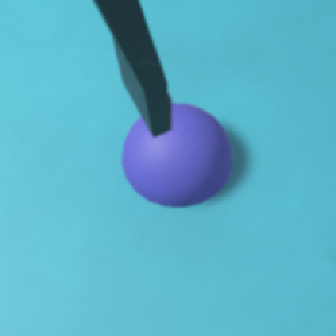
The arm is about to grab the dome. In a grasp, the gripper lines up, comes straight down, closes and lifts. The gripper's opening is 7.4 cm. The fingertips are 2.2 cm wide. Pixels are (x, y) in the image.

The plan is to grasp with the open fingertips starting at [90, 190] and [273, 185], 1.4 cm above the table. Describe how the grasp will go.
It slips out of the fingers as they lift.
